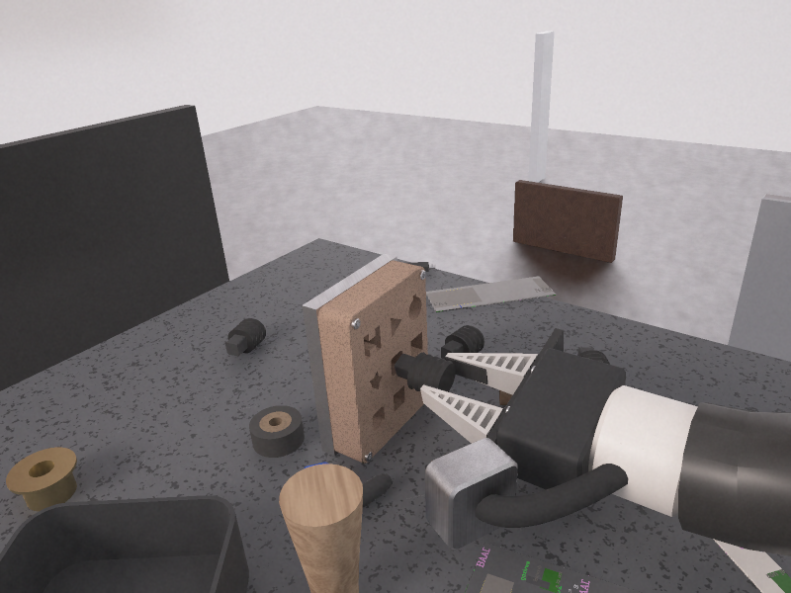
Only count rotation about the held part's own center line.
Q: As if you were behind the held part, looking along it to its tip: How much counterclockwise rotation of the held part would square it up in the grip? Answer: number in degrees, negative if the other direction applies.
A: -5.2
